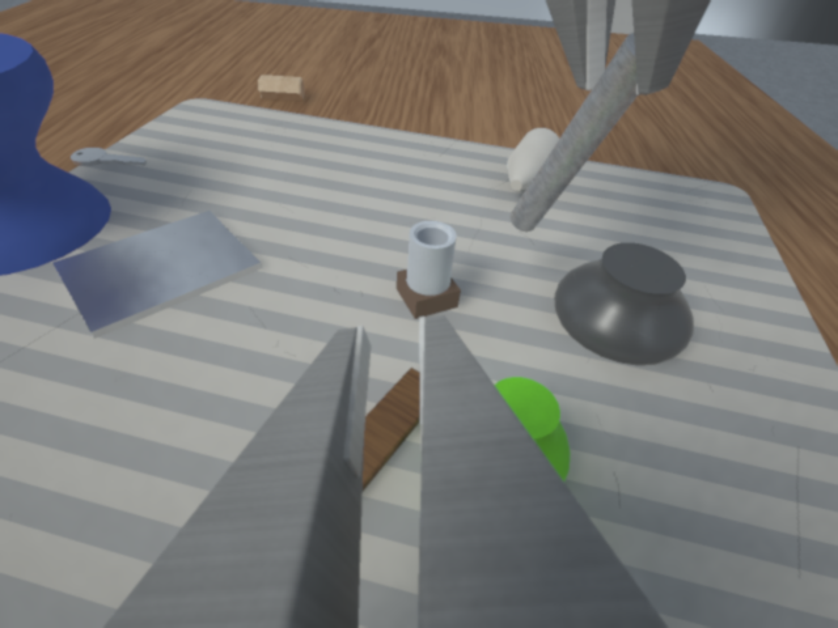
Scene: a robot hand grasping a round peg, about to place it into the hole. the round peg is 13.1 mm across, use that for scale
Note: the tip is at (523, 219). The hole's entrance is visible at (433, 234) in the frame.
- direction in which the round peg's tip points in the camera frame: [-0.21, 0.40, 0.89]
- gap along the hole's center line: 2.7 mm

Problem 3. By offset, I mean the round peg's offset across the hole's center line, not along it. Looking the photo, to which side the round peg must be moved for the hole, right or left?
Left

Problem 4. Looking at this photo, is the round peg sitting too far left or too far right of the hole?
It's sitting too far right.
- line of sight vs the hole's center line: 55.2 degrees

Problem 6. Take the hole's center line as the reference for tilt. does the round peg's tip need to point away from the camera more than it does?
no

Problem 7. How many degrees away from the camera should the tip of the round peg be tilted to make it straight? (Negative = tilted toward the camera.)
-19.3°
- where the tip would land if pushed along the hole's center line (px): (522, 224)
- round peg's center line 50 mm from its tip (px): (579, 141)

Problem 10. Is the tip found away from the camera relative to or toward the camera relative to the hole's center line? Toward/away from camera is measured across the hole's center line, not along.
away

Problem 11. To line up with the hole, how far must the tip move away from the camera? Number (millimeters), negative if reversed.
-18.7

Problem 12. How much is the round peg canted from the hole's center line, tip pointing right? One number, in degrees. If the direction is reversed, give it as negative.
-12.8

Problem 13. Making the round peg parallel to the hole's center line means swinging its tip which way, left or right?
right
